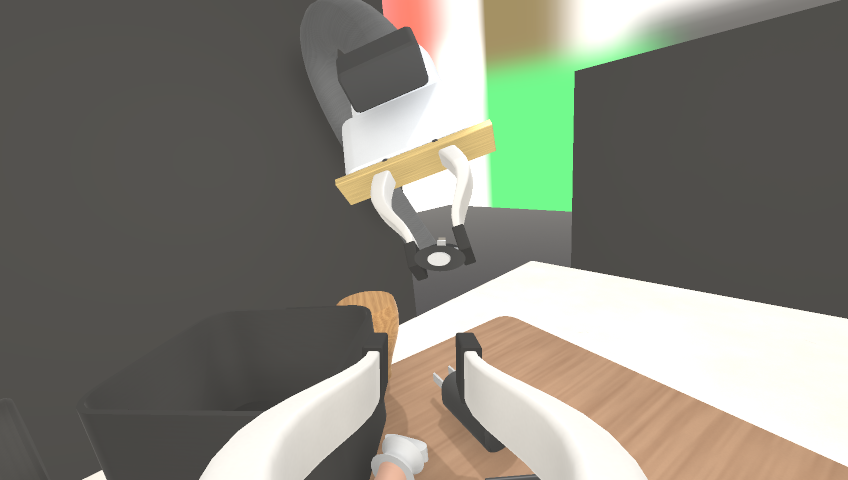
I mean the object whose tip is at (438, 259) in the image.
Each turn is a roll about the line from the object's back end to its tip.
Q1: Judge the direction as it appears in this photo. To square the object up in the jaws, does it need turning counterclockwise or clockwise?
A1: counterclockwise
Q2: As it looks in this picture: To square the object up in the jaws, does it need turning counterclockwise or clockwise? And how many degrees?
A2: 19° counterclockwise
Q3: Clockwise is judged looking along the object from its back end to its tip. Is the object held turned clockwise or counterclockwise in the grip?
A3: counterclockwise
